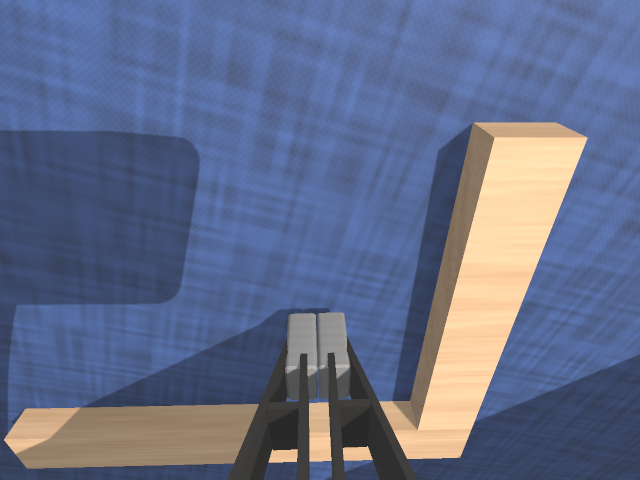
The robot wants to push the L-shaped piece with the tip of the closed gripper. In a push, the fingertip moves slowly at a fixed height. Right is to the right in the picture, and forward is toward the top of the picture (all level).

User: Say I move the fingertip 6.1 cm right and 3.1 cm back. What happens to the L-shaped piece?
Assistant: It slides, and turns clockwise by about 15° (seen from above).
